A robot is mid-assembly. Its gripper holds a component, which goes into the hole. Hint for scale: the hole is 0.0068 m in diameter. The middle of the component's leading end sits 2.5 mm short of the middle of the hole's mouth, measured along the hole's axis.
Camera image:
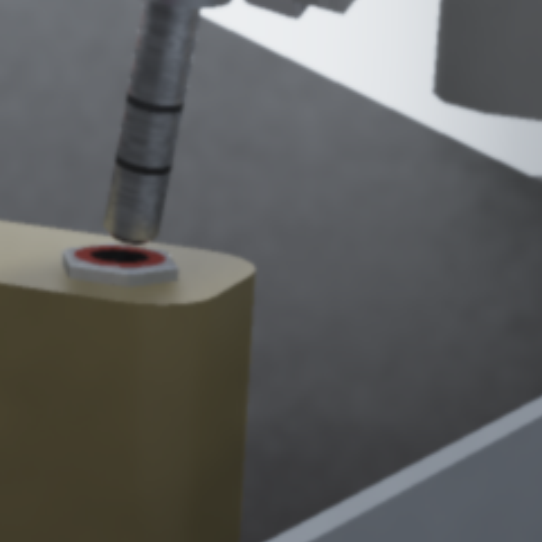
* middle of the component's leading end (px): x=129, y=236
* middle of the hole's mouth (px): x=119, y=256
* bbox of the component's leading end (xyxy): [110, 229, 149, 244]
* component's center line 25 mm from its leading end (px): x=167, y=32
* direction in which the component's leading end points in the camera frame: [-0.11, 0.93, 0.35]
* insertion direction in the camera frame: [-0.02, 0.98, 0.17]
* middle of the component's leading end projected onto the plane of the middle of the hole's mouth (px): x=128, y=258
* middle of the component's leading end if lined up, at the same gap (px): x=120, y=235

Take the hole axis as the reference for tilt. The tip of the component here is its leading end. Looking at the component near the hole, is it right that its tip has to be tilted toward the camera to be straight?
Yes

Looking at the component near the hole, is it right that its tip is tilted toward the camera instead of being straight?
No

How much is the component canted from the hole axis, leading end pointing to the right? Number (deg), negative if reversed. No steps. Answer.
-7.1

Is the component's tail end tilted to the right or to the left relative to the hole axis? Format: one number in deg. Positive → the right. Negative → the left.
7.1
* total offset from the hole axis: 1 mm
